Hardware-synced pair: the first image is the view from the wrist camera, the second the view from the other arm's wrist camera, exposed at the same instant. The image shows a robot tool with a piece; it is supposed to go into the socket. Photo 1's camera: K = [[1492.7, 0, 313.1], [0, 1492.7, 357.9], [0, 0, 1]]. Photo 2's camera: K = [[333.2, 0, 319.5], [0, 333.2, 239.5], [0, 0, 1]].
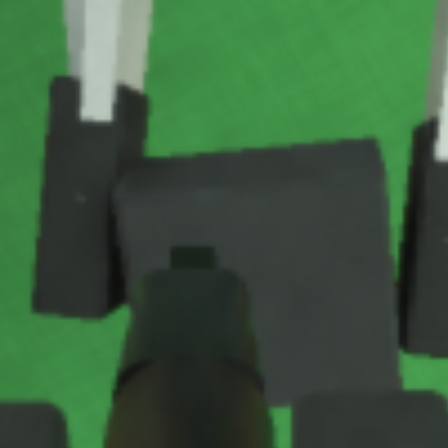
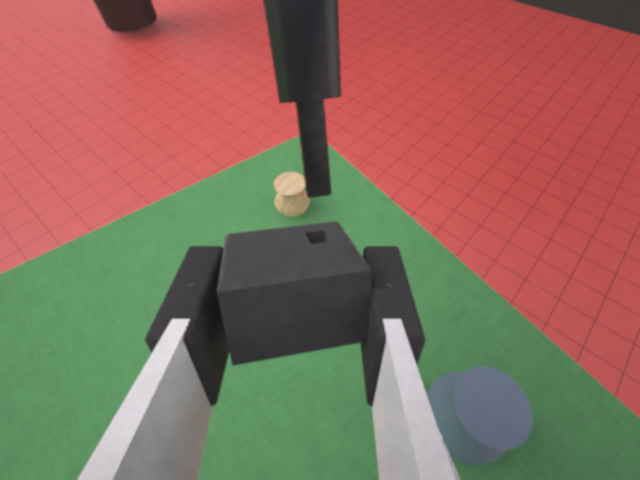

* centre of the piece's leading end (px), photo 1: [193, 279]
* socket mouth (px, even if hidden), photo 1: [199, 343]
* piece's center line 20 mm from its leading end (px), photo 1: [192, 360]
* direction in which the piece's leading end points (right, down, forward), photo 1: [-0.07, -0.35, 0.93]
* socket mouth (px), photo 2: [318, 235]
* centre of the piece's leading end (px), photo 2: [318, 191]
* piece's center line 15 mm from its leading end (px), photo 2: [308, 91]
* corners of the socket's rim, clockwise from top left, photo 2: [305, 231], [324, 229], [331, 240], [310, 243]
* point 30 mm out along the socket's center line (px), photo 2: [309, 75]
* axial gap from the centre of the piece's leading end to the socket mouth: 12.6 mm
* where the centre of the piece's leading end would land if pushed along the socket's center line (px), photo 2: [321, 259]
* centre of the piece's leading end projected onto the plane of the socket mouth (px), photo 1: [200, 239]

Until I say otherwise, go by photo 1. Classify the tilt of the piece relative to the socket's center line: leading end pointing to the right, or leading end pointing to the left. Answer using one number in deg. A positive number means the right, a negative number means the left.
-3

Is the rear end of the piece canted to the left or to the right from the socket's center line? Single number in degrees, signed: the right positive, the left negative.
3

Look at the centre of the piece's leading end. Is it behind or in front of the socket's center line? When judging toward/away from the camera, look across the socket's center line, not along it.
in front

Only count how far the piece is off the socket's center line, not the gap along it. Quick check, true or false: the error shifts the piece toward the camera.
True

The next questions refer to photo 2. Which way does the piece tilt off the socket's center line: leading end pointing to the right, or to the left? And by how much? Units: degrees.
3° right
